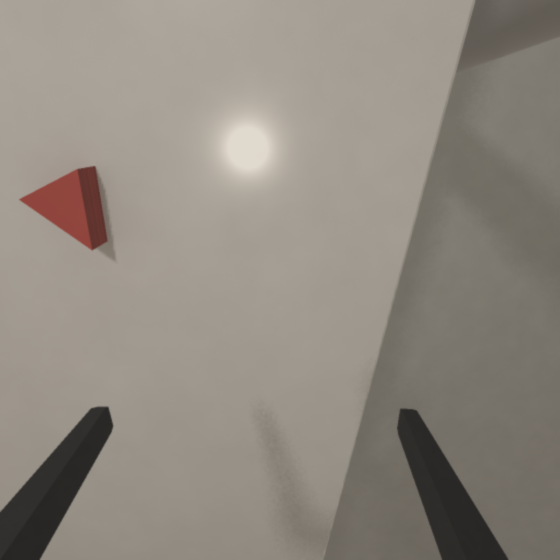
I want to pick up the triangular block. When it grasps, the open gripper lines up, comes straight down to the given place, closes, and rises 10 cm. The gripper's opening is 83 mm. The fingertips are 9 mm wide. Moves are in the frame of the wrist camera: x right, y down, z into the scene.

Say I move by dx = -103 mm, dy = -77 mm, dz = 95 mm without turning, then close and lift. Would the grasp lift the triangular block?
Yes

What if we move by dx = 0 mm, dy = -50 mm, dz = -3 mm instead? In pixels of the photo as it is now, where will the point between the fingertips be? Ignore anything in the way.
[252, 241]

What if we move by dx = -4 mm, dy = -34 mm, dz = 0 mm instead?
[238, 298]
